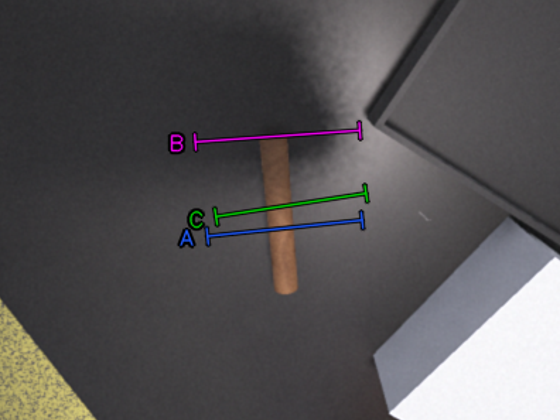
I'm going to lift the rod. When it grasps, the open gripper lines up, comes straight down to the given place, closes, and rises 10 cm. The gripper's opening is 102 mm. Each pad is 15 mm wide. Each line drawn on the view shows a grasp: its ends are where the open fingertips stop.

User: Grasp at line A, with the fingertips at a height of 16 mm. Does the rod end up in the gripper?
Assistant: No
